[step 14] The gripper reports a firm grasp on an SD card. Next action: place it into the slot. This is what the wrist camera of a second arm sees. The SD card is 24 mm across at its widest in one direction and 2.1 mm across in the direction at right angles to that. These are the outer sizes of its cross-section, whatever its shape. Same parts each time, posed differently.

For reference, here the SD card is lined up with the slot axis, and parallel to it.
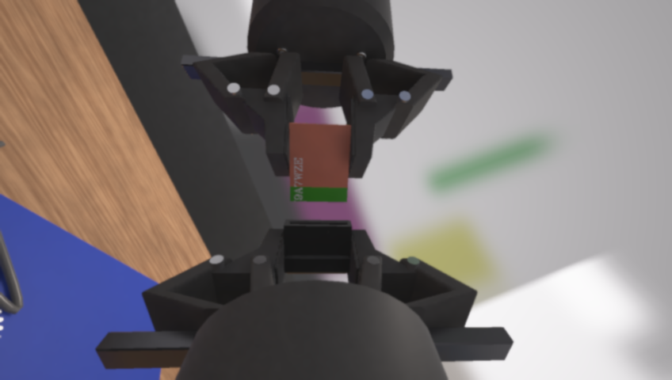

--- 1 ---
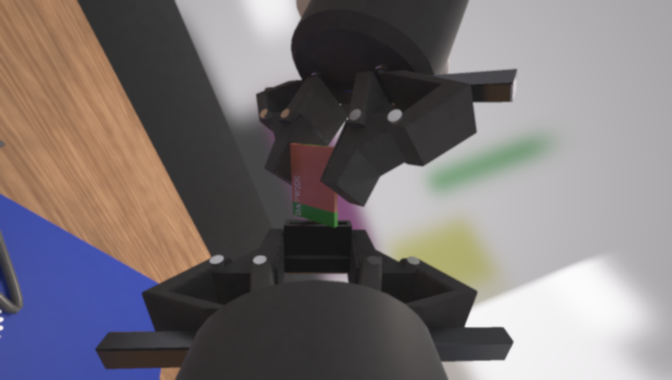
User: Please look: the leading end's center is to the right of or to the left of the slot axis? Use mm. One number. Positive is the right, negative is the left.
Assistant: -1.9
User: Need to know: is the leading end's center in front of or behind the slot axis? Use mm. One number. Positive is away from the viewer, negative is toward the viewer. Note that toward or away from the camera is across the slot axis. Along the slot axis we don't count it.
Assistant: -1.1
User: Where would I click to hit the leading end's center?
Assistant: (314, 220)
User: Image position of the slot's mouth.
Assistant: (318, 222)
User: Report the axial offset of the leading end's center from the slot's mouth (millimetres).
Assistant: 1.6 mm

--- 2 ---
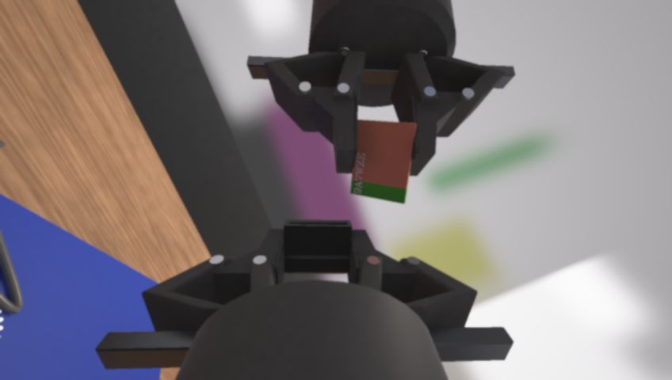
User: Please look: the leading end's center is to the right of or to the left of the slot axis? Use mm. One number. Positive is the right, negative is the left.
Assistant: +24.6
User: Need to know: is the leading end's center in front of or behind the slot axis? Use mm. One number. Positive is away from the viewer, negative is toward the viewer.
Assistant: +2.6
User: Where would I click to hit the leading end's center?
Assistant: (376, 198)
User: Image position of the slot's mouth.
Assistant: (318, 222)
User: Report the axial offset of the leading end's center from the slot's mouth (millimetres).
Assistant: 11.8 mm

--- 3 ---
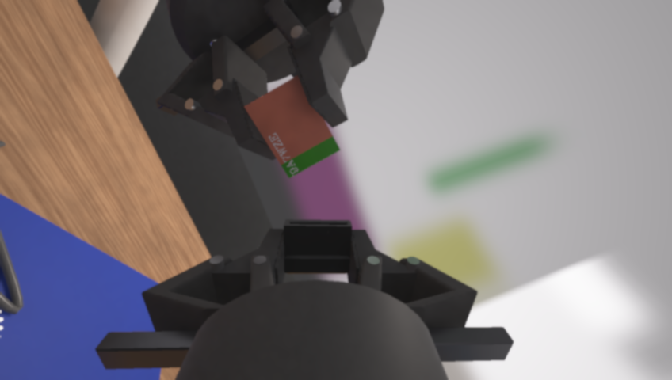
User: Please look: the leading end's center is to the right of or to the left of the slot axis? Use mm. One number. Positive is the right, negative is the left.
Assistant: -2.0
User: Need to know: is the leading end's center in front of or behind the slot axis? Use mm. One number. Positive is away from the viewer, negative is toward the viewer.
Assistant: +0.6
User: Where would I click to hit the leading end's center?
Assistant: (314, 163)
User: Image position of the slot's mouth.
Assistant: (318, 222)
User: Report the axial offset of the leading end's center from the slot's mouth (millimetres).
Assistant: 25.7 mm
